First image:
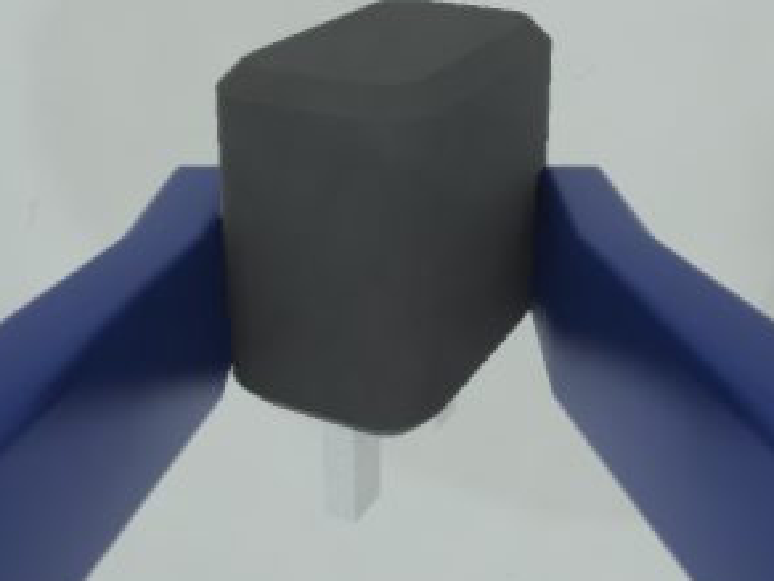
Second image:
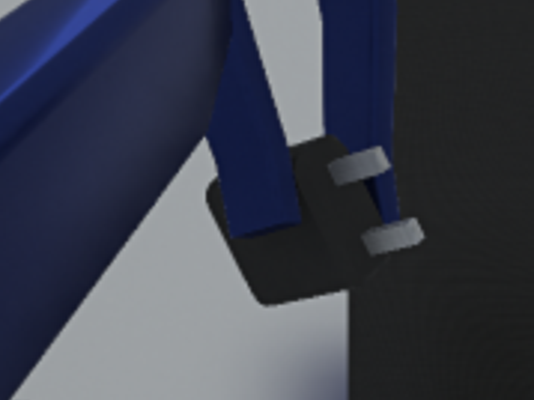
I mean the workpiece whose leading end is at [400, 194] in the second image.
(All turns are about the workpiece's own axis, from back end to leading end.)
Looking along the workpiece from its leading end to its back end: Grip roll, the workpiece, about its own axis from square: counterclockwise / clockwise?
Counterclockwise

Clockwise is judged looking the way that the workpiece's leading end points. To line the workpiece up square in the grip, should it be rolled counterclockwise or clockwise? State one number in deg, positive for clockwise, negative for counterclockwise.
-28
